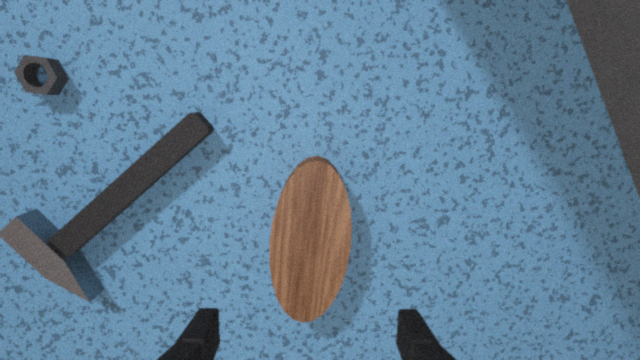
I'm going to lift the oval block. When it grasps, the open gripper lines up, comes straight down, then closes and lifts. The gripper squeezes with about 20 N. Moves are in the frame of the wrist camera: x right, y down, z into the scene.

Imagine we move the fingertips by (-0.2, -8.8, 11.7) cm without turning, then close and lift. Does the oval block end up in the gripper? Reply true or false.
false

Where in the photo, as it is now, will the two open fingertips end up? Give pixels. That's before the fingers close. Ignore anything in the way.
(259, 146) and (362, 148)

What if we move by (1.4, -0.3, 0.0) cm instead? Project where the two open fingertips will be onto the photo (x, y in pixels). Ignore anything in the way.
(252, 318) and (429, 319)

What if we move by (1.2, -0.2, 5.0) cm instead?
(265, 288) and (400, 289)
